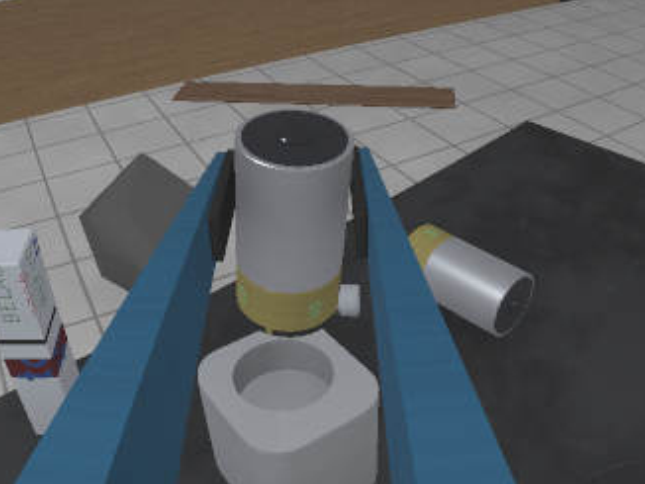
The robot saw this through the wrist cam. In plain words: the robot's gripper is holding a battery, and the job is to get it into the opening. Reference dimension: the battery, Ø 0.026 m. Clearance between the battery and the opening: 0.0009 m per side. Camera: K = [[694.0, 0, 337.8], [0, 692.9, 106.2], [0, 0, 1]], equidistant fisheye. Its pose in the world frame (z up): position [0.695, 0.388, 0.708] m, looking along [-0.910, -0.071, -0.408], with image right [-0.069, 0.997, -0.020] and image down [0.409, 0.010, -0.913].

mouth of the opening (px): (283, 373)
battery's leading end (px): (287, 301)
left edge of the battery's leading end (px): (237, 302)
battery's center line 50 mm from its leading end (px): (294, 136)
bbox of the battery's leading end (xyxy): [237, 269, 337, 338]
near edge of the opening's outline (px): (286, 411)
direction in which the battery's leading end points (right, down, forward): [-0.07, 0.88, 0.47]
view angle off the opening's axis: 44°
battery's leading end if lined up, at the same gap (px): (277, 314)
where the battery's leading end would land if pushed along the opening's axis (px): (292, 361)
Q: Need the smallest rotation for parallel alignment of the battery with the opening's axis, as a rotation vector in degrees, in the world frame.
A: [6, -4, 0]
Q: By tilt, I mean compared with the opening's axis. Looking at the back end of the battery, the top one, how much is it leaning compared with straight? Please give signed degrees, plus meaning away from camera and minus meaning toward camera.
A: -5°
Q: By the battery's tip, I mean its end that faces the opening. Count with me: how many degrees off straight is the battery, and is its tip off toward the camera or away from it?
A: 5 degrees, away from the camera.
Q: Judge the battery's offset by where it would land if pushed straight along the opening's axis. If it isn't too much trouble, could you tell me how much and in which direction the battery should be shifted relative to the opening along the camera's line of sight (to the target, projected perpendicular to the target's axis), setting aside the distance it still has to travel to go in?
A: 4.6 mm toward the camera
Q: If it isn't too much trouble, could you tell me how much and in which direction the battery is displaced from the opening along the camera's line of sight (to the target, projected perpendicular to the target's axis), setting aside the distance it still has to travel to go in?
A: 4.6 mm away from the camera
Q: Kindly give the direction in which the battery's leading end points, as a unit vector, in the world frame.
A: [-0.06, -0.10, -0.99]
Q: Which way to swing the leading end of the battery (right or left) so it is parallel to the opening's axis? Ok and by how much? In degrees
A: right, 5°
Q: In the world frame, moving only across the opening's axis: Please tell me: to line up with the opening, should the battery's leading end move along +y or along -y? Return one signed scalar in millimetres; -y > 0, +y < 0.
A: 1.9
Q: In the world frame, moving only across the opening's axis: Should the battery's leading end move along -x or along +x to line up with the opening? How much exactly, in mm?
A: +x, 5.0 mm
